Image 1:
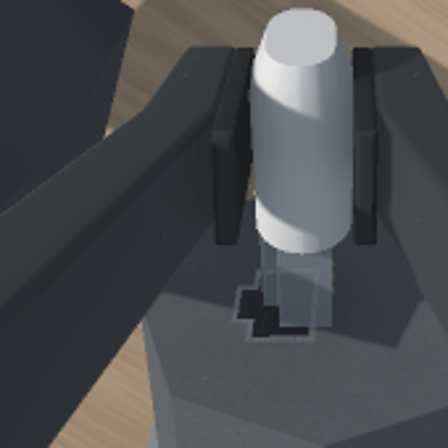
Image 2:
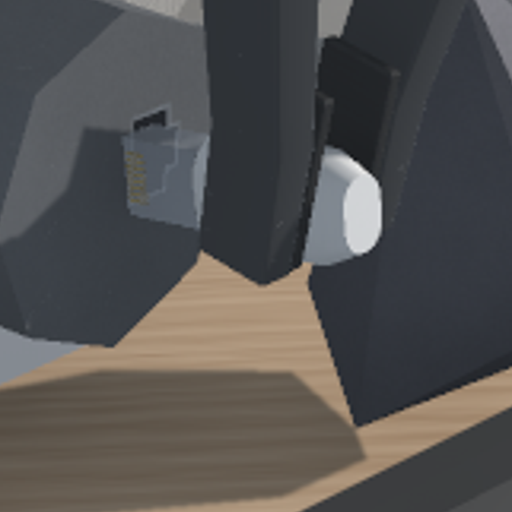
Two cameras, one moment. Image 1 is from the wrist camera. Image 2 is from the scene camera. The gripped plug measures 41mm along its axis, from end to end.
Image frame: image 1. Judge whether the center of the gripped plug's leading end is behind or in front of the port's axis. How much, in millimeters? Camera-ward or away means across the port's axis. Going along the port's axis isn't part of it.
Behind, 1 mm

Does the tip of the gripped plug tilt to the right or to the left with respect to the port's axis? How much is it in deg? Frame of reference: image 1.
Left, 1°

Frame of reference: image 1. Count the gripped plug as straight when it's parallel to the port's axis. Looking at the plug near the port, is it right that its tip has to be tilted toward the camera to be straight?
Yes

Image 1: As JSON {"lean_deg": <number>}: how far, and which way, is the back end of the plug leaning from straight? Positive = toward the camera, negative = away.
{"lean_deg": 9}

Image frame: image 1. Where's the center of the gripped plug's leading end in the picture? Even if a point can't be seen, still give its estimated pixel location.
[307, 292]

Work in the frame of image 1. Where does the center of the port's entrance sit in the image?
[284, 303]

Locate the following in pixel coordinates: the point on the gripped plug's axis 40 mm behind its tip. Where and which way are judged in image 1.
[300, 42]

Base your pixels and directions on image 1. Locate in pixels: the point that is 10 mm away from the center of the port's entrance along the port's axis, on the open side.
[279, 240]

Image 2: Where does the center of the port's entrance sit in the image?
[148, 154]

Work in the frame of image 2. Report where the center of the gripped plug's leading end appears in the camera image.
[140, 168]

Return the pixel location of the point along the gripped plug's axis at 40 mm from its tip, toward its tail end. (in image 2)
[358, 213]

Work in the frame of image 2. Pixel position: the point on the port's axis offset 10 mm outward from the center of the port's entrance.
[203, 174]

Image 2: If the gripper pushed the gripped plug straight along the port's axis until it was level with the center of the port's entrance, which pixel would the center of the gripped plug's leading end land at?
[135, 166]

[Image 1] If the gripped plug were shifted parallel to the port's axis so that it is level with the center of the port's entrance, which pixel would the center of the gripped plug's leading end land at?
[307, 298]

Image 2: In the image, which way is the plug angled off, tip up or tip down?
Tip down

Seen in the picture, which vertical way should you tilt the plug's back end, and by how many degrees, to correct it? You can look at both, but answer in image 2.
Down, 6°
